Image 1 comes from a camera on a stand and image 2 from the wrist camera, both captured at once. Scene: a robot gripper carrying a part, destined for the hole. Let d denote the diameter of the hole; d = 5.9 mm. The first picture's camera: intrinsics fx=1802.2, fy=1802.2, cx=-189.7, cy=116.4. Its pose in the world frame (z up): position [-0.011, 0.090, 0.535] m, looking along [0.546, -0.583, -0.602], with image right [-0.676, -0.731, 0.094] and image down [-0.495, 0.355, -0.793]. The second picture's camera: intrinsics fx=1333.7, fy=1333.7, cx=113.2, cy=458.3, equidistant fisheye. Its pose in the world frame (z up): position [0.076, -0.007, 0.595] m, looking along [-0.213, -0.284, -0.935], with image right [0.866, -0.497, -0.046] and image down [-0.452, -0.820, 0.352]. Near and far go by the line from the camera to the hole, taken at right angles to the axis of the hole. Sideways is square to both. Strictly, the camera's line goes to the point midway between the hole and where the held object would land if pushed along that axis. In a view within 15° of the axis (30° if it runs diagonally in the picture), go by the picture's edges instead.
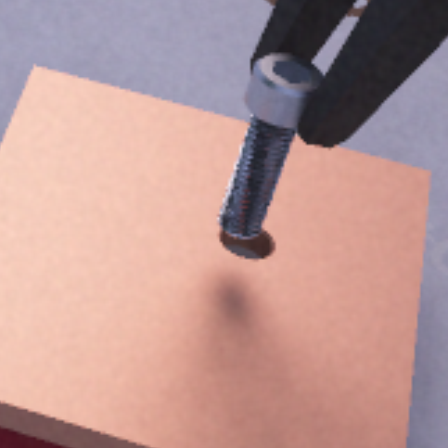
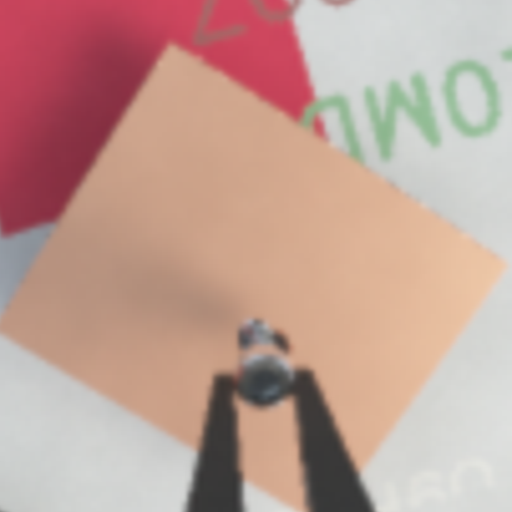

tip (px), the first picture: (238, 225)
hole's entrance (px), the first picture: (247, 240)
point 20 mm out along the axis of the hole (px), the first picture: (291, 101)
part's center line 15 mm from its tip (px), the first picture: (275, 118)
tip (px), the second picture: (254, 334)
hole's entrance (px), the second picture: (269, 348)
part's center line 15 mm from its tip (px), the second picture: (261, 368)
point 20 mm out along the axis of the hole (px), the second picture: (278, 389)
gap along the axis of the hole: 5 mm
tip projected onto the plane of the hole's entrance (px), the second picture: (252, 326)
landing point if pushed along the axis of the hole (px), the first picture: (228, 257)
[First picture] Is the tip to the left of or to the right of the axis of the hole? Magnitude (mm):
1 mm left
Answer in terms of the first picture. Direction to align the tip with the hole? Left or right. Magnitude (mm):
1 mm right
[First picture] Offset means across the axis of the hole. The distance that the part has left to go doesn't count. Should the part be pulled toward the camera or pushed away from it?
pushed
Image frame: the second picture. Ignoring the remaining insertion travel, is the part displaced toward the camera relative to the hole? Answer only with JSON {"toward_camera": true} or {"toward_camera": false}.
{"toward_camera": true}
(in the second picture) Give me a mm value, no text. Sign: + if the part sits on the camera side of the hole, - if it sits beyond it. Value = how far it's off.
4
